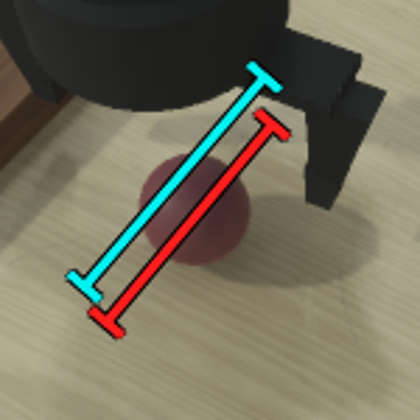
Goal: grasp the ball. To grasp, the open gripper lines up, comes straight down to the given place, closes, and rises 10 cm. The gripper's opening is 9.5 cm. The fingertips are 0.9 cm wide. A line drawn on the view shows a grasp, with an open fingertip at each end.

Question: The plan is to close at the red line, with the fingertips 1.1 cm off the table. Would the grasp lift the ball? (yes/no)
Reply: yes
